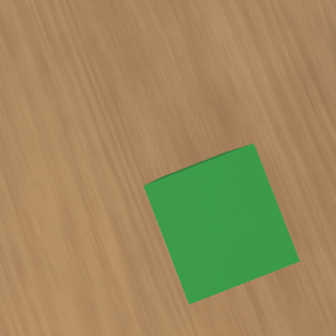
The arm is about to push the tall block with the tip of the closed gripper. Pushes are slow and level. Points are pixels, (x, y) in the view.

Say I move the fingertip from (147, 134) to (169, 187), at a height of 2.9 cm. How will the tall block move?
It slides, and turns counterclockwise by about 15° (seen from above).
